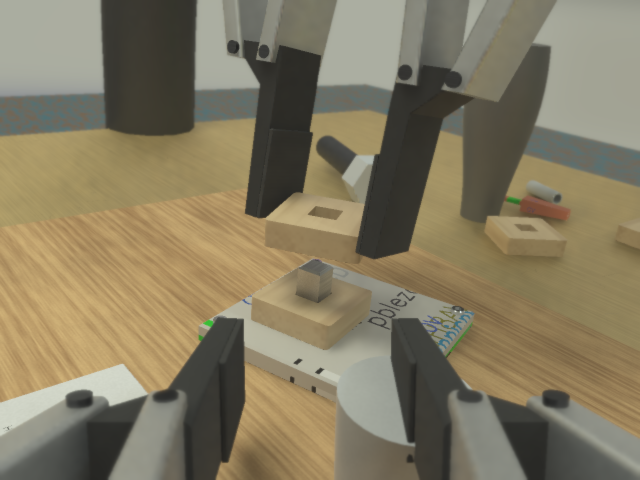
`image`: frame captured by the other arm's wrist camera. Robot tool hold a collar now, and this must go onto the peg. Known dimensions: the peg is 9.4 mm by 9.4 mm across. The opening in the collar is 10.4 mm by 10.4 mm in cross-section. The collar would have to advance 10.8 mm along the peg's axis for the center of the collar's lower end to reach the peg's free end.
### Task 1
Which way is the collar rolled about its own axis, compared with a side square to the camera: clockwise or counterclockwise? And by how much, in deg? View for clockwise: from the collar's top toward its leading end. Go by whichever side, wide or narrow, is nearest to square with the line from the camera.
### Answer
Clockwise, 14°
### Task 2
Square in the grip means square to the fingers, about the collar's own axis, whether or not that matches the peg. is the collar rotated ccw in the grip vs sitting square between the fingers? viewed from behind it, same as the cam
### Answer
yes
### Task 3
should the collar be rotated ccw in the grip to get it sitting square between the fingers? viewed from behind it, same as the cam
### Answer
no
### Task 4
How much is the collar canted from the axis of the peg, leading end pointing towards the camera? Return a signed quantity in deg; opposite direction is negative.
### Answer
0
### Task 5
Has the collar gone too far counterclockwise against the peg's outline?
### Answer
Yes
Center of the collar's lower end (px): (323, 238)
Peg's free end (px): (316, 265)
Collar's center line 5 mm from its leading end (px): (324, 225)
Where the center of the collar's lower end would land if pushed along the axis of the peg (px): (320, 265)
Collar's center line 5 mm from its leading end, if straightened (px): (324, 225)
